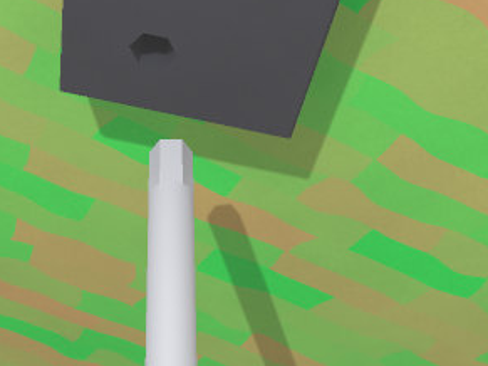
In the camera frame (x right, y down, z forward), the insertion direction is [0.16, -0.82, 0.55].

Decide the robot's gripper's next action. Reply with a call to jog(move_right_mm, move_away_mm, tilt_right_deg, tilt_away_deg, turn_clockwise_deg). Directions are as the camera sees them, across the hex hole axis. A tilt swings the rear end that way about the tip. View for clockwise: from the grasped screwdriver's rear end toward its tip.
jog(-6.4, -14.7, -9, 4, 7)

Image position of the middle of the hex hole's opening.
(153, 51)

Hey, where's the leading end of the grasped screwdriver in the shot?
(171, 150)

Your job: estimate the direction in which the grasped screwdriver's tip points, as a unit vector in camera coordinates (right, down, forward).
[0.00, -0.80, 0.60]

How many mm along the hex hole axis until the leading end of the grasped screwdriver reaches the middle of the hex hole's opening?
6.8 mm

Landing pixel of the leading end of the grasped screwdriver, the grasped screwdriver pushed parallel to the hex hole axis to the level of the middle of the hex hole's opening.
(177, 120)
